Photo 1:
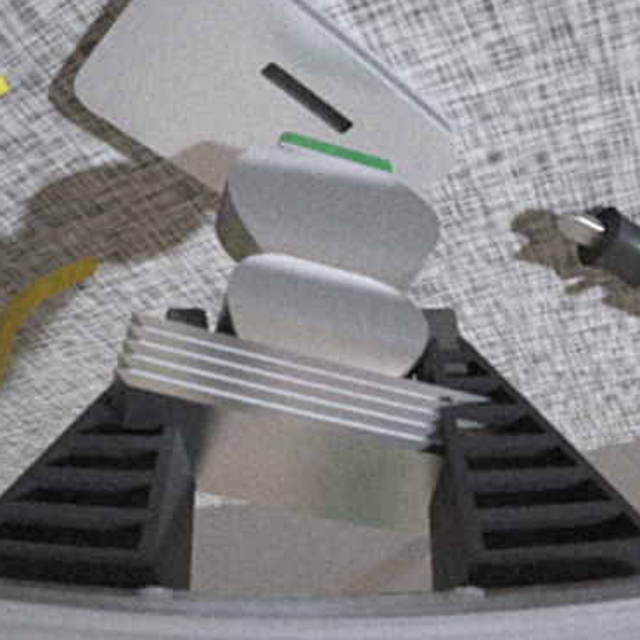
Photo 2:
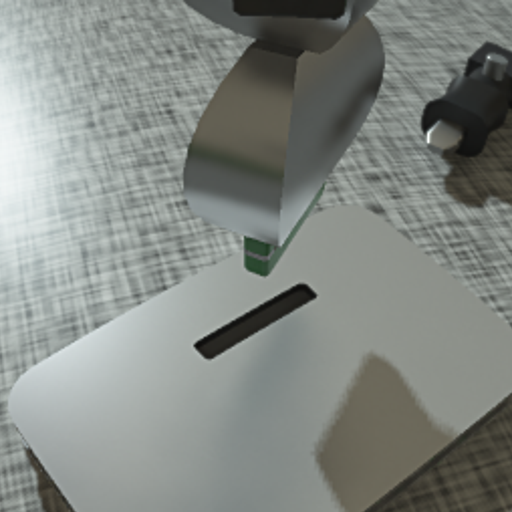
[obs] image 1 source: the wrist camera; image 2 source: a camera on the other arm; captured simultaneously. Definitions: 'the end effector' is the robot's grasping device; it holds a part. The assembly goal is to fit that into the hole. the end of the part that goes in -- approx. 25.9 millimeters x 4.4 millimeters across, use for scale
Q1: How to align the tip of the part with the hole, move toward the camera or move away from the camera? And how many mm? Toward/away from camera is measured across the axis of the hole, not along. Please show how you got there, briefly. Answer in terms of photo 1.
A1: Photo 1: tip at x=335, y=152, hole at x=308, y=98
Photo 2: tip at x=286, y=228, hole at x=257, y=318
Let g be the gap along the axis, d the offset away from photo 1's camera, and s the offset to the right in photo 1
s ≈ 7.8 mm
In photo 1 it looks 10.9 mm out along the axis: 0.57 g + 0.82 d - 0.03 s = 10.9
In photo 2 it looks 16.2 mm out along the axis: 0.65 g - 0.14 d + 0.75 s = 16.2
Solving: g = 16.4 mm, d = 2.2 mm
Answer: Toward, 2.2 mm
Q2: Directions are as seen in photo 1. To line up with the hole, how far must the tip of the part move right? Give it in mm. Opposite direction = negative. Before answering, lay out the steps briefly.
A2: Tip at x=335, y=152, hole at x=308, y=98
Gap along the axis ≈ 16.3 mm
Pushed straight in, it lands at x=339, y=110
Its miss has a component of 33.0 px right
Scale that way ≈ 4.22 px/mm
Offset = 33.0 / 4.22 = 7.8 mm
Answer: -7.8
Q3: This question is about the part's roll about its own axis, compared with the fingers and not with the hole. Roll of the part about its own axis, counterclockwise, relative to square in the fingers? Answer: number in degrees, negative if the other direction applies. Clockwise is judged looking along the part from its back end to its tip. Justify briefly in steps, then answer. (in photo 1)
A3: Across its tip, its midline runs from x=282, y=137 to x=388, y=168
Square in the fingers, that would run from x=280, y=149 to x=391, y=156
So it's rolled about 16° clockwise
Answer: -16
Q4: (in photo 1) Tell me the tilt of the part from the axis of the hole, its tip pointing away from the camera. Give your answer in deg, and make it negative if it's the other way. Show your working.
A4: If it were straight, the part would be seen about 39° from end-on
It's seen about 38° from end-on
Its back end leans 39 - 38 = 1° toward the camera, so its tip points away from the camera
Answer: 1
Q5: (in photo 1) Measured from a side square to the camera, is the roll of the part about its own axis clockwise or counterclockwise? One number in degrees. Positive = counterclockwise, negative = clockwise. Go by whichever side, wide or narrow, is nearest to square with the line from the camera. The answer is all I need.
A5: -12
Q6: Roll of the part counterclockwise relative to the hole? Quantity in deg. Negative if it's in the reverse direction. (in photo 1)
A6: 26
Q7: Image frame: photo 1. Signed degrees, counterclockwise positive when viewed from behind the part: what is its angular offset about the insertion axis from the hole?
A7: +26
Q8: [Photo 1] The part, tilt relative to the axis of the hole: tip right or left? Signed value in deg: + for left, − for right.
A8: -1
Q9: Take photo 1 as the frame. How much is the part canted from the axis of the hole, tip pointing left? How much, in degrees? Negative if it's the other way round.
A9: -1
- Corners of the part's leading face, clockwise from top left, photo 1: x=284, y=130, x=391, y=161, x=385, y=174, x=279, y=144
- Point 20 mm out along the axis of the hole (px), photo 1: x=299, y=151
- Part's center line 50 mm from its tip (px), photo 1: x=313, y=331
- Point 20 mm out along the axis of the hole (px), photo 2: x=264, y=239
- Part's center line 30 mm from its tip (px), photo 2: x=299, y=78
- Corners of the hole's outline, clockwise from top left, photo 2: x=191, y=344, x=302, y=281, x=319, y=296, x=207, y=361
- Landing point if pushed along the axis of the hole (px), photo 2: x=278, y=291
